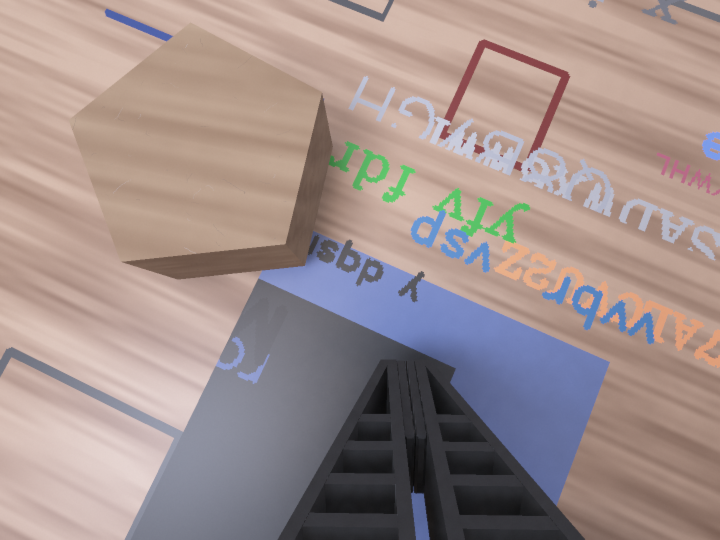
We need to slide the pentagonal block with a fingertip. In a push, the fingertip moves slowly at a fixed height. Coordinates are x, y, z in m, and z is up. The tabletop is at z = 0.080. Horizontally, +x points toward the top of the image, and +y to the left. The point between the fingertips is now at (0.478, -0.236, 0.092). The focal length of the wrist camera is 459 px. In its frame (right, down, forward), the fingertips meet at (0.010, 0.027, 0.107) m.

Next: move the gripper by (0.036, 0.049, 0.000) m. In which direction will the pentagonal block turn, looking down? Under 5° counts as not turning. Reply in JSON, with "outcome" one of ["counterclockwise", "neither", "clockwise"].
{"outcome": "clockwise"}

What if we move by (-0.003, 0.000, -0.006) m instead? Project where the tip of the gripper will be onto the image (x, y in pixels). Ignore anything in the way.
(403, 393)

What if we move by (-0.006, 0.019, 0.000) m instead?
(324, 410)

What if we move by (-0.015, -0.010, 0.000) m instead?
(449, 451)

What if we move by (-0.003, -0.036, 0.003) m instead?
(567, 397)

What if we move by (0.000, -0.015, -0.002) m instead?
(465, 384)
